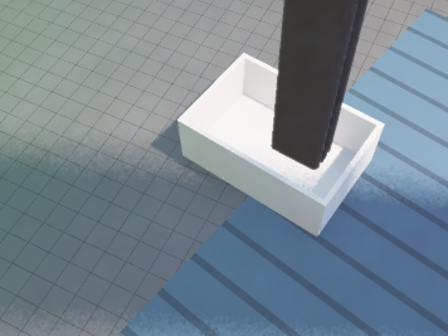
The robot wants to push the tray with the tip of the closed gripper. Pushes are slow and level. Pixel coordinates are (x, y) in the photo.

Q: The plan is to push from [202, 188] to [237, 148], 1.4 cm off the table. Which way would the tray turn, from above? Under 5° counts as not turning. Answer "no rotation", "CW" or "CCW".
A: CW
